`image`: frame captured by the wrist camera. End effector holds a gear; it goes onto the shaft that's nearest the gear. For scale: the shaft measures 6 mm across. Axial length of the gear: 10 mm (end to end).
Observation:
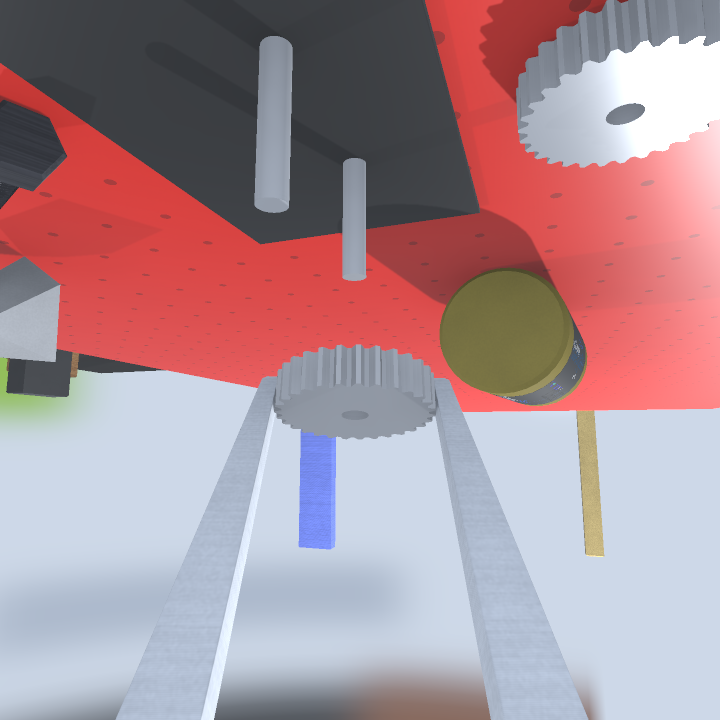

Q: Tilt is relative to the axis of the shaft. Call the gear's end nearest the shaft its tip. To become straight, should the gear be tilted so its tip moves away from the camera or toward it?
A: It should be tilted so its tip moves toward the camera.
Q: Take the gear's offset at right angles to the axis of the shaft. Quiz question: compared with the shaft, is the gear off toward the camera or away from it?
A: Away from it
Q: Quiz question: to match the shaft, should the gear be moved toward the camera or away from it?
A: Toward it
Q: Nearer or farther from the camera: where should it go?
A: nearer
